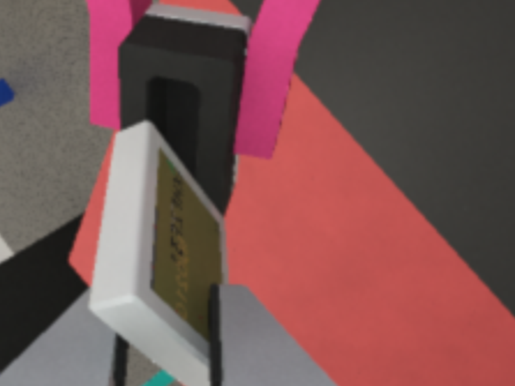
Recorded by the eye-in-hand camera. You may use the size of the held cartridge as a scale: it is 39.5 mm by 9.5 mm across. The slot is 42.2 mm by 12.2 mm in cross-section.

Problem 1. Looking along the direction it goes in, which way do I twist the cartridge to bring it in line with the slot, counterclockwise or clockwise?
Twist it 30.1° clockwise.

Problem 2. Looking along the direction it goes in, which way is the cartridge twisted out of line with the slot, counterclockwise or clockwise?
It's twisted 30.1° counterclockwise out of line.

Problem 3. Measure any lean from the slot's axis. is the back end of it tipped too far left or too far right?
right

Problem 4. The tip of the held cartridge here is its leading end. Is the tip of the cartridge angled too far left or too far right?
Too far left

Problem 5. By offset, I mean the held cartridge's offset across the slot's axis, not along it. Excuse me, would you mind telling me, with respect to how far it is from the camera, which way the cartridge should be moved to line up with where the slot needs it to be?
Nearer the camera

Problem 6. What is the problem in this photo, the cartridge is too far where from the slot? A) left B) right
B

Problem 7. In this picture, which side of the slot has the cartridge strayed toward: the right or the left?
It has strayed toward the right.

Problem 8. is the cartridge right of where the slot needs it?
yes

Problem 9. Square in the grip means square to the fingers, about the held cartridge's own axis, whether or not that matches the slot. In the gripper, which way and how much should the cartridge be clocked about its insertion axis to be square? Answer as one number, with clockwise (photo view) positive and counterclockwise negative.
30.1°

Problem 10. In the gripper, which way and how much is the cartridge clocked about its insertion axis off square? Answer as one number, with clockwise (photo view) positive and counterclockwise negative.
-30.1°

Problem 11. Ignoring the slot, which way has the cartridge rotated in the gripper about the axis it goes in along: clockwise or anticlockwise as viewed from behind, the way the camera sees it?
anticlockwise
